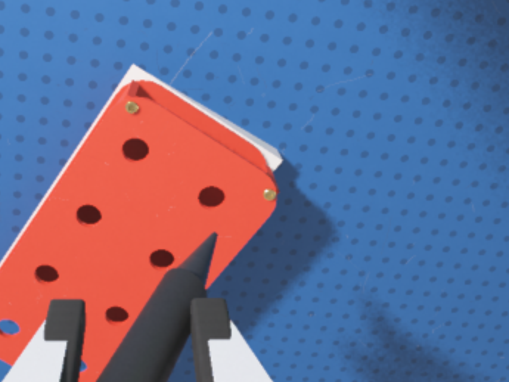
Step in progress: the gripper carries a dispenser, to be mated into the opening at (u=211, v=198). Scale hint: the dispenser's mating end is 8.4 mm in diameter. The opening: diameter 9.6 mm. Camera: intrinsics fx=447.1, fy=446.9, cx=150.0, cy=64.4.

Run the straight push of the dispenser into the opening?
Not yet. Swing the dispenser's tail end 23° right, pivoting on its tip. Move the dispenser 13.4 mm away from the camera. Then guide it straight in.
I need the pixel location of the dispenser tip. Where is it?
(215,234)
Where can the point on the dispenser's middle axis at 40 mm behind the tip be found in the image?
(143,362)
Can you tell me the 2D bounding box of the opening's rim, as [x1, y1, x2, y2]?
[198, 186, 225, 210]
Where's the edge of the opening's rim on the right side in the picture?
(225,197)
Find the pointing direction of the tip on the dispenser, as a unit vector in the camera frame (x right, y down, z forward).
[0.45, -0.26, 0.85]
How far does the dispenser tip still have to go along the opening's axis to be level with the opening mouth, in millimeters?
38.5 mm
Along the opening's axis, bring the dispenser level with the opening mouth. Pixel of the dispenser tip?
(207,163)
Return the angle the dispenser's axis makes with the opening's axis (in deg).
23°
